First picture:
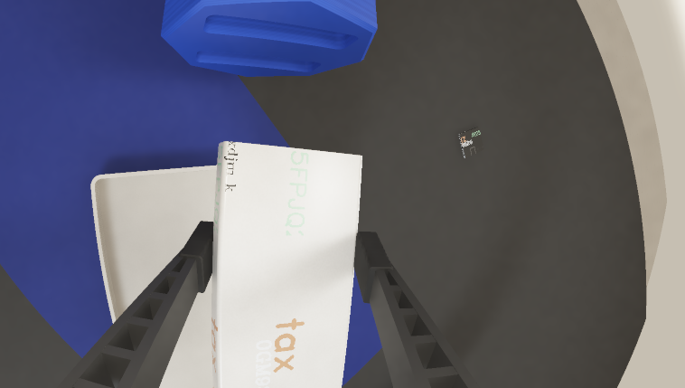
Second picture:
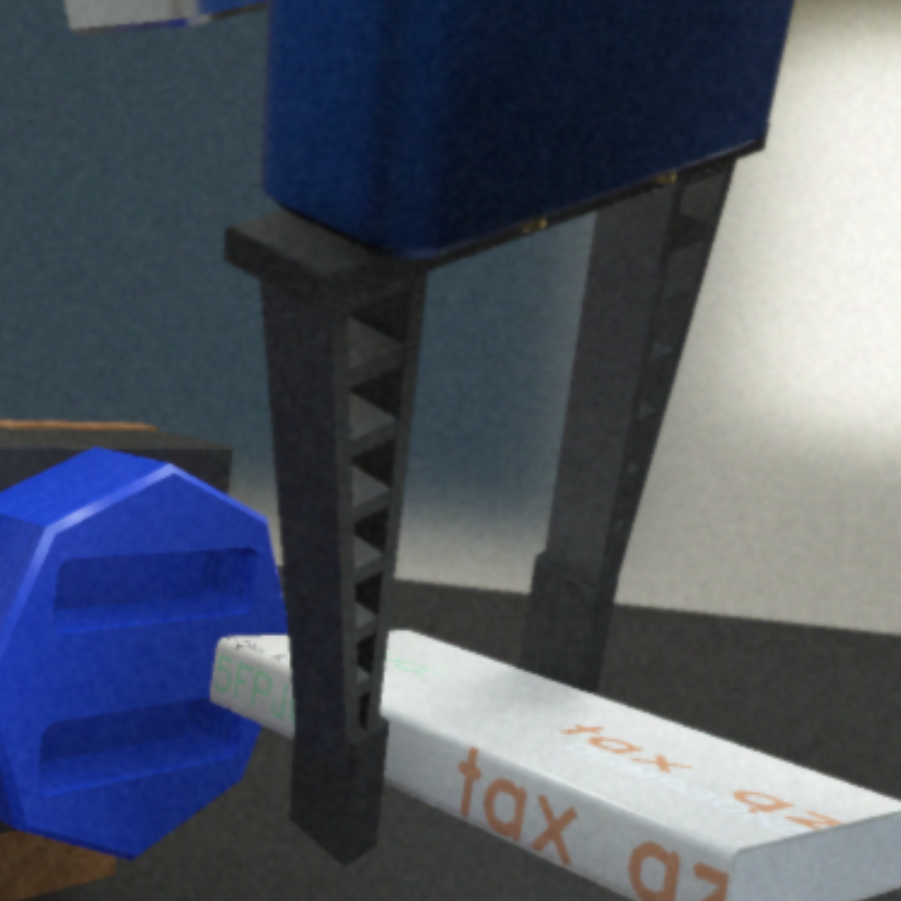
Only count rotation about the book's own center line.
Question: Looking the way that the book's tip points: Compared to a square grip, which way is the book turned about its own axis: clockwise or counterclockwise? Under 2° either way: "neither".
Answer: clockwise
